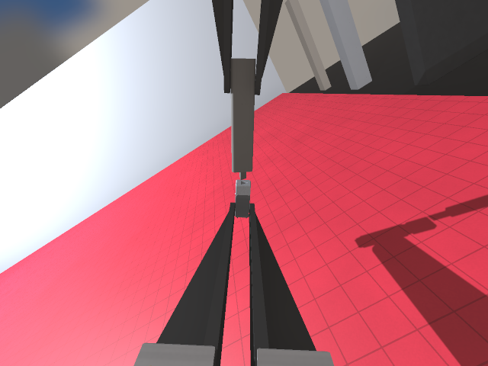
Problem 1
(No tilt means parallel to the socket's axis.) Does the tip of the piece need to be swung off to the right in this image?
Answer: No.
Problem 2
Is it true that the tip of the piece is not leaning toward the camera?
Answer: No
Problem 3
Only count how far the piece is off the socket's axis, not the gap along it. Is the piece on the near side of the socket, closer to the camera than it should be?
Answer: No
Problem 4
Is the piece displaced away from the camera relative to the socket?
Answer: Yes
